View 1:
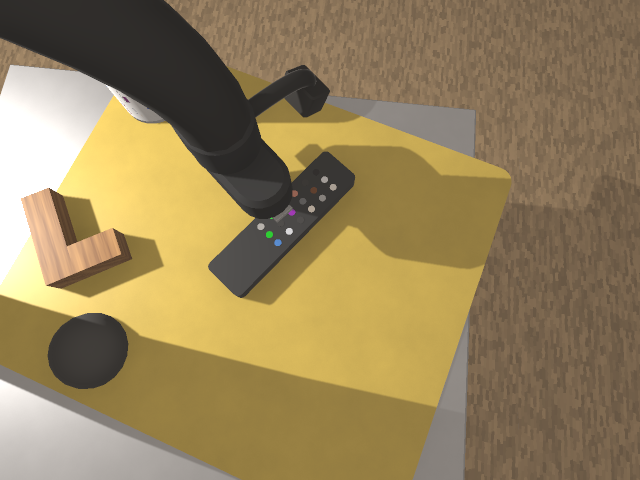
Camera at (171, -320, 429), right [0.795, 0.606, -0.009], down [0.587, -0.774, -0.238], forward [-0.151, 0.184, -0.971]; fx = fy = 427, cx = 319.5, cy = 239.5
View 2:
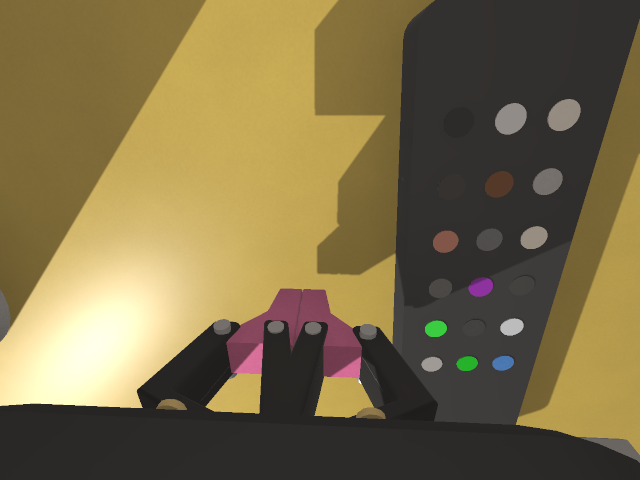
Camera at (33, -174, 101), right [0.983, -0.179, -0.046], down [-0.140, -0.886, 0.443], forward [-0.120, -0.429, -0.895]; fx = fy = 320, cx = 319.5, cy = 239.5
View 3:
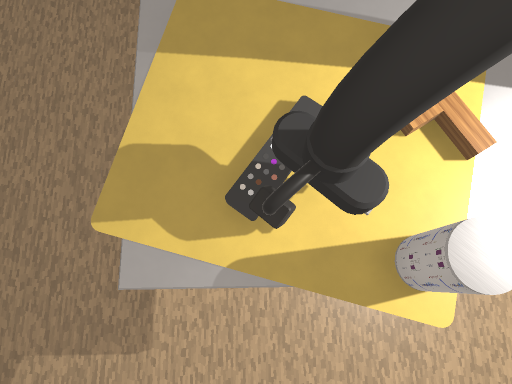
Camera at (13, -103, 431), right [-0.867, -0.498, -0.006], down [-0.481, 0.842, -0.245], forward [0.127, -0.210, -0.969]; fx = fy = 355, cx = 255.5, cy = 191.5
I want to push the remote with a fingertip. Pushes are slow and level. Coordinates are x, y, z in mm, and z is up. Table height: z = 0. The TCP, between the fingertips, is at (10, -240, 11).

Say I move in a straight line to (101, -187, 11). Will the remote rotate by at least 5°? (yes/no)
yes

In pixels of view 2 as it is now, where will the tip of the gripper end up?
(621, 84)

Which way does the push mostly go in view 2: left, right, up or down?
right

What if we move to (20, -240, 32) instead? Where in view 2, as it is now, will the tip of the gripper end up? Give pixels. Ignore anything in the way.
(329, 343)
